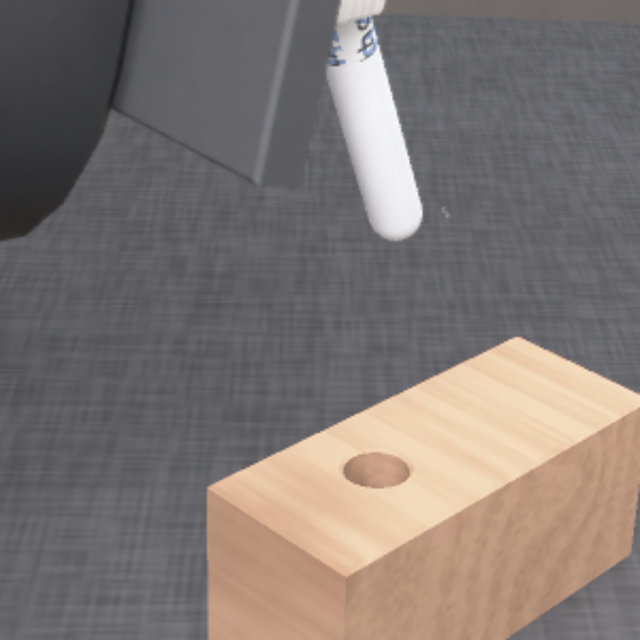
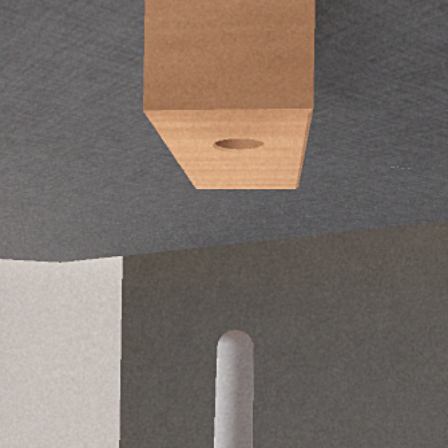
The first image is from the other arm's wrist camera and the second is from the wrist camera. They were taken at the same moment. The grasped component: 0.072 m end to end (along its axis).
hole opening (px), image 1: (376, 467)
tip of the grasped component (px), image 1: (400, 233)
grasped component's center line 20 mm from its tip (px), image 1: (373, 134)
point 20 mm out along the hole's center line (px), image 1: (381, 366)
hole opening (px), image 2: (239, 145)
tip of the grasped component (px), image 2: (235, 331)
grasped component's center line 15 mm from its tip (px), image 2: (234, 393)
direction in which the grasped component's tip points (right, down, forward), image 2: [0.03, -0.94, 0.35]
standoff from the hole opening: 43.6 mm
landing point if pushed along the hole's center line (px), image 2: (238, 149)
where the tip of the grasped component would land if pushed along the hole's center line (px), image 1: (389, 461)
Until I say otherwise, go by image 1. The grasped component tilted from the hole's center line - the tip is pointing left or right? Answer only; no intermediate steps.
right
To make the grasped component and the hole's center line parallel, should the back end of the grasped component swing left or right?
right
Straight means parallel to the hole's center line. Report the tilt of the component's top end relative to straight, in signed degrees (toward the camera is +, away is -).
+14°
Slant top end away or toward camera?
away
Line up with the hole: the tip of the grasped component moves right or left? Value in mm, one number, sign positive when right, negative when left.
-2.2
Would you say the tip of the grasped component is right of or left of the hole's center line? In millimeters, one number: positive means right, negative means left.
2.2
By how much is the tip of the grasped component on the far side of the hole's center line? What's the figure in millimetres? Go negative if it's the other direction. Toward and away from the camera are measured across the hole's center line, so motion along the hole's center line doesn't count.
1.9
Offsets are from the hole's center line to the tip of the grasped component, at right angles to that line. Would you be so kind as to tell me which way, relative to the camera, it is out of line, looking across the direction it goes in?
Away from the camera
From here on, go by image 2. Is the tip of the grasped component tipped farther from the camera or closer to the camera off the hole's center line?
farther
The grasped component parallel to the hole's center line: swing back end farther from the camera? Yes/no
yes
